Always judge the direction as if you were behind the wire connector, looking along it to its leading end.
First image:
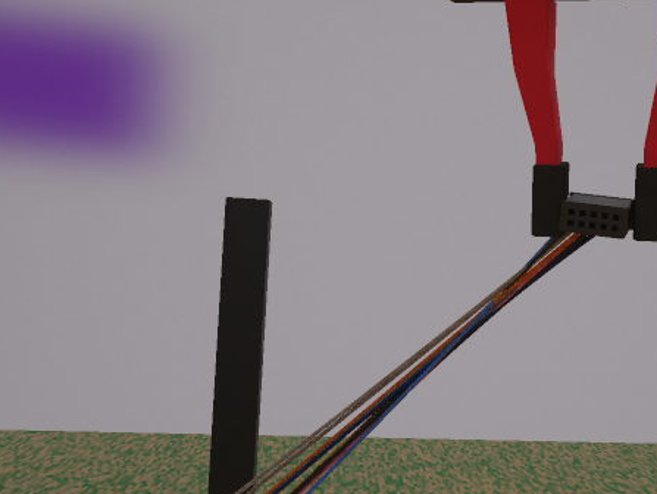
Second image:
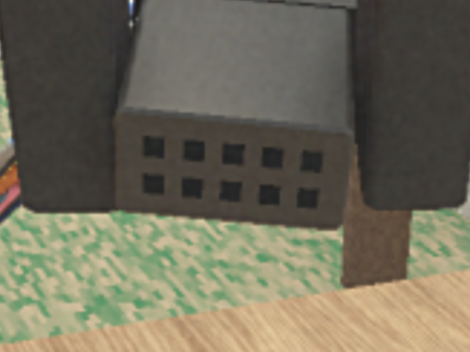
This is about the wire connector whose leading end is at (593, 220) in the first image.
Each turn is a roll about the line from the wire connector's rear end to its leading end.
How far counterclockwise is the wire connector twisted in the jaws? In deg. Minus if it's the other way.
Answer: 5
